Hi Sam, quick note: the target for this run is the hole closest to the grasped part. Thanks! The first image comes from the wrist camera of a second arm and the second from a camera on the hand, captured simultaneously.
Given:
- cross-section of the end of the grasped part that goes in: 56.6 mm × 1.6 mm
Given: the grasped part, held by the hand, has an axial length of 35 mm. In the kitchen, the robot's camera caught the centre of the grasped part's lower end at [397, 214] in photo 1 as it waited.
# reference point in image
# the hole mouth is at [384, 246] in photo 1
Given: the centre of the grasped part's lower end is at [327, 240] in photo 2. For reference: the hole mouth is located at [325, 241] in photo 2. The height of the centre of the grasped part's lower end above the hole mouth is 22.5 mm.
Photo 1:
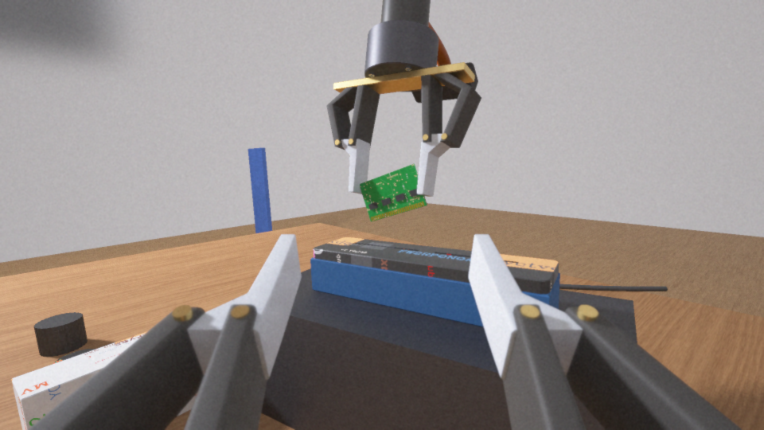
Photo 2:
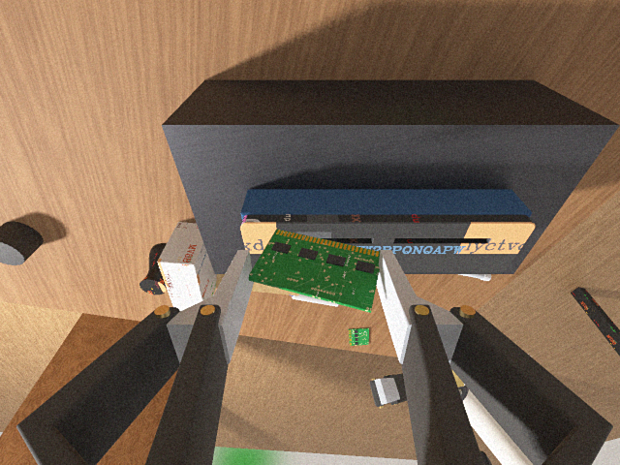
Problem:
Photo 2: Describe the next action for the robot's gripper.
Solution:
Swing the grasped part's tail end 17.5 degrees right, pivoting on its leading end. Shift the grasped part 1.3 mm left and 21.8 mm away from the camera. Then slide it straight in.
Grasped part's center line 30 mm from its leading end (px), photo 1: [386, 179]
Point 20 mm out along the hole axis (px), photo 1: [384, 221]
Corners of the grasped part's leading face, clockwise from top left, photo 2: [277, 228], [381, 251], [381, 253], [278, 231]
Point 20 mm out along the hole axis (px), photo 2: [326, 265]
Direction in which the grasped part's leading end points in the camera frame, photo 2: [0.30, -0.67, 0.68]
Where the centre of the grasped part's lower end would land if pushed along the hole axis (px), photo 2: [326, 213]
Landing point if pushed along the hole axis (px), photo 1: [398, 240]
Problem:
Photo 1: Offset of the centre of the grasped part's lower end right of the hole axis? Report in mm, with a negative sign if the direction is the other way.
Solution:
11.3
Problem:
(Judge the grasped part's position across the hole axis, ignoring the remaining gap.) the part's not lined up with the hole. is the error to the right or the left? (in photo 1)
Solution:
to the right
